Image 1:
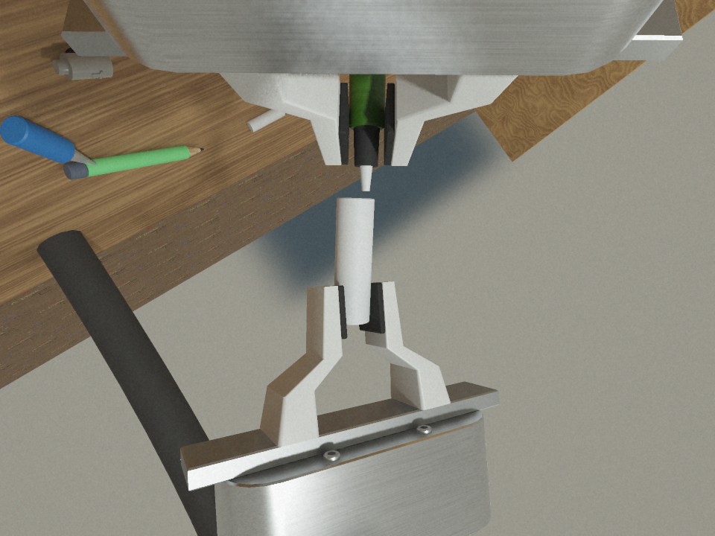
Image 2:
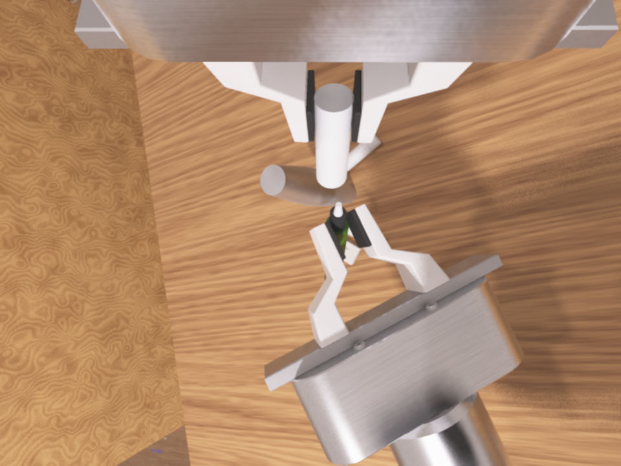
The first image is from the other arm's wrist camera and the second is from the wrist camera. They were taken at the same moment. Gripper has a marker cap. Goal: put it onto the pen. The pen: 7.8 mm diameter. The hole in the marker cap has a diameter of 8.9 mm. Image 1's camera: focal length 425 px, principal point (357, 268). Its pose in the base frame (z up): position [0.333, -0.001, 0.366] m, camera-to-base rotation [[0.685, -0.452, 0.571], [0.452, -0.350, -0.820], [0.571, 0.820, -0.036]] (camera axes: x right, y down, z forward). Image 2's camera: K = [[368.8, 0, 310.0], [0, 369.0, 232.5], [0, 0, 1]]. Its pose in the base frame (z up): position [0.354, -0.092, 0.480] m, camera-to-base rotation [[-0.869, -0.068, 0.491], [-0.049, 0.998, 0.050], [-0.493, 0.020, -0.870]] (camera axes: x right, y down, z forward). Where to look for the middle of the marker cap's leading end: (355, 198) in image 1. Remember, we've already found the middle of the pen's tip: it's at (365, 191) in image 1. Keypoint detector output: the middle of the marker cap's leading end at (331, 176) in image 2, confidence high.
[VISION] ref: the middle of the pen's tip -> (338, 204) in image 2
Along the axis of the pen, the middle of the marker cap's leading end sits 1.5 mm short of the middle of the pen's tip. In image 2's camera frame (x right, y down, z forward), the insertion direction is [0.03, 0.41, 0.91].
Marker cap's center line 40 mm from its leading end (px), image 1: (351, 314)
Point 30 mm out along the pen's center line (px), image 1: (364, 289)
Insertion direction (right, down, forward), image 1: [0.01, -0.99, -0.12]
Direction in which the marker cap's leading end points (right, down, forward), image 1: [0.04, -0.99, -0.16]
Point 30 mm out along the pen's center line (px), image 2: (342, 161)
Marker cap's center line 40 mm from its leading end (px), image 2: (333, 101)
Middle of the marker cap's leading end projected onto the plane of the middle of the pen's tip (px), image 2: (331, 178)
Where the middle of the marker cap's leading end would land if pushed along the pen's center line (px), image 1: (355, 193)
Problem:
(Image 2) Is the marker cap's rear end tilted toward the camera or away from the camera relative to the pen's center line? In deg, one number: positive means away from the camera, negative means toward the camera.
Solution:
3
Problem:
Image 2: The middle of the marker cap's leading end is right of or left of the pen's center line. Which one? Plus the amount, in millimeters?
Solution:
Left, 3.6 mm
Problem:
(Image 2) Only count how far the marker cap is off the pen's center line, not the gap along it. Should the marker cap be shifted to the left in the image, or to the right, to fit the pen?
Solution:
It should be shifted to the right.
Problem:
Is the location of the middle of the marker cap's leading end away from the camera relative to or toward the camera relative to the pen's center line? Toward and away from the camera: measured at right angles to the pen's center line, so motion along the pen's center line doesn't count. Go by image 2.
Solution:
Away
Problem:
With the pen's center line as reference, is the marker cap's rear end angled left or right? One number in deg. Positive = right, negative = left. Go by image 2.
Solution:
0
